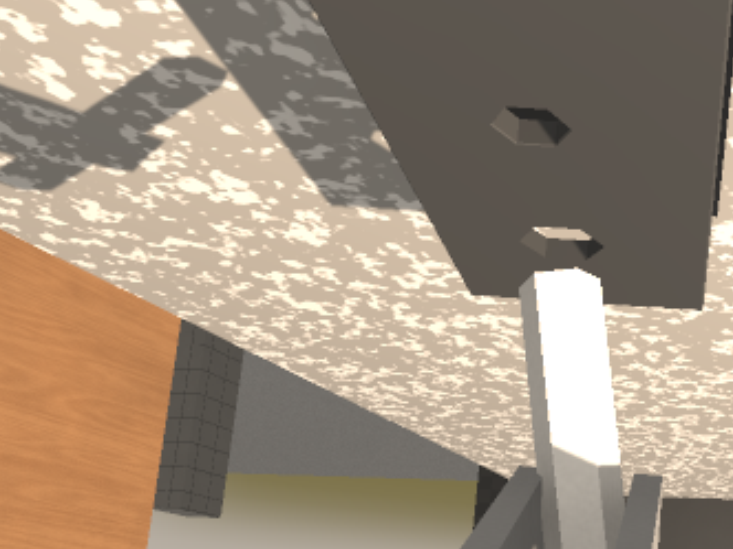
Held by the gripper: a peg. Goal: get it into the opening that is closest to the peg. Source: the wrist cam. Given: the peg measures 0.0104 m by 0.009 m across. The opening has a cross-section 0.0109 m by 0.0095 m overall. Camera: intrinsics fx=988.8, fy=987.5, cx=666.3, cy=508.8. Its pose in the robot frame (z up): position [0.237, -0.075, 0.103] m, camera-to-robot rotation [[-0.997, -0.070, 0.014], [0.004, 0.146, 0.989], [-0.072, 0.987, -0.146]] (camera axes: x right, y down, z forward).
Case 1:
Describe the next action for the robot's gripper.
Tilt the peg's rear end 11° left, pivoting on its tip. Move the peg 5.6 mm left and 9.7 mm away from the camera. Then push it straight in.
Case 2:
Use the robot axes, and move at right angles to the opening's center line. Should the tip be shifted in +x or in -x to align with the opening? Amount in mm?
7.2 mm +x
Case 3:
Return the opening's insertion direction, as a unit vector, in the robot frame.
[0.00, 0.00, -1.00]
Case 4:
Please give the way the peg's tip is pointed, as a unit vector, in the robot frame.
[0.18, -0.02, -0.98]
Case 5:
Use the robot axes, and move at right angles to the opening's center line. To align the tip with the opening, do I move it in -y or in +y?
+y
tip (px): (559, 283)
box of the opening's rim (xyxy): [493, 107, 568, 145]
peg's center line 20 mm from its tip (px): (575, 437)
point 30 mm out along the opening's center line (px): (510, 334)
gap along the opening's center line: 25.6 mm
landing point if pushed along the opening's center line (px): (576, 96)
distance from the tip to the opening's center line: 11.2 mm
